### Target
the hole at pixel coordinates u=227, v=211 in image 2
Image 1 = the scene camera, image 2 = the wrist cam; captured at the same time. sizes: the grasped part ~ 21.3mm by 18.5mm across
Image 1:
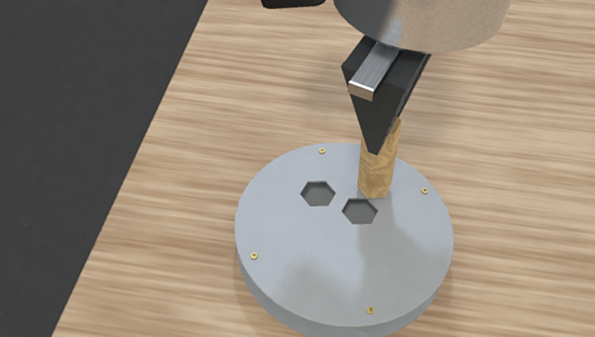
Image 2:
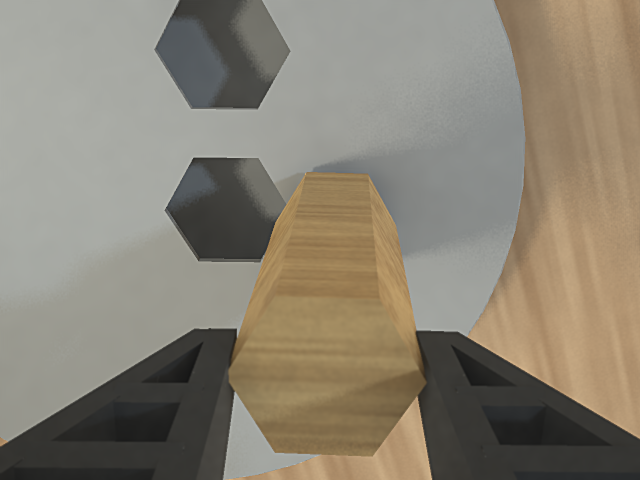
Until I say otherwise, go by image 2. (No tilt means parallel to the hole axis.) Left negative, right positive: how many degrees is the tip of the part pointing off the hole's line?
2°

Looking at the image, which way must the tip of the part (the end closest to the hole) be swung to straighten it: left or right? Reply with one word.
left

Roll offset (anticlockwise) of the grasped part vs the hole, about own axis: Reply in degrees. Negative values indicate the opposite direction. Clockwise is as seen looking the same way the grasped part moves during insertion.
0

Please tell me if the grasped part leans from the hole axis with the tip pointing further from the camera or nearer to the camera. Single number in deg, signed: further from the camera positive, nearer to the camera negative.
+2

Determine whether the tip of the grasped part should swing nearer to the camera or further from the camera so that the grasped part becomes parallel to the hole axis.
Nearer
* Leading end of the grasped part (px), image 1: (374, 186)
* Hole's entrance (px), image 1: (359, 210)
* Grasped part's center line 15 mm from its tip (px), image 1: (376, 171)
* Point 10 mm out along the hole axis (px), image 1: (361, 200)
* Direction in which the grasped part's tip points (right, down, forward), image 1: [0.04, 0.62, 0.78]
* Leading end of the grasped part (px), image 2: (335, 223)
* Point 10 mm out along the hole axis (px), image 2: (220, 229)
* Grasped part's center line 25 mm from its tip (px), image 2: (332, 272)
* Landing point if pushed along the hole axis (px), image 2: (335, 218)
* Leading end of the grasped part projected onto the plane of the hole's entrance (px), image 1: (373, 189)

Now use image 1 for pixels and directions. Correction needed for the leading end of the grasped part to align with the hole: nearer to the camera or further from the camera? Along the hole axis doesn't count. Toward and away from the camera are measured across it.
Nearer

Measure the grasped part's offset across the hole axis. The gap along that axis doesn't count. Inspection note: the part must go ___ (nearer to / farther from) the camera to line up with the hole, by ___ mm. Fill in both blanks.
Nearer to, 18.7 mm
